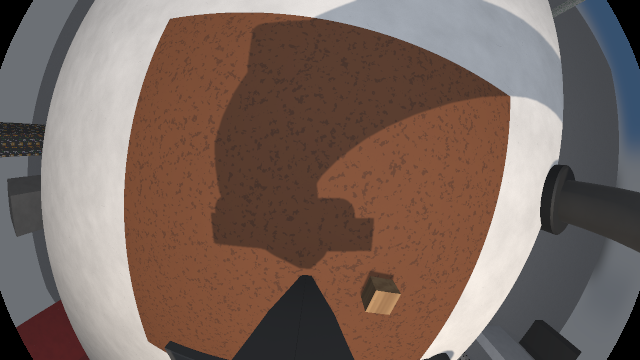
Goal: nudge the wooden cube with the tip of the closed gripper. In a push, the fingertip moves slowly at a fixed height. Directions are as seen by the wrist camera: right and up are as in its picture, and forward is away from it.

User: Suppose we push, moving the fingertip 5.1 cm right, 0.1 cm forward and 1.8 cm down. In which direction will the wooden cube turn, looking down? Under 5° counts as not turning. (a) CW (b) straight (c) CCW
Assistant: b
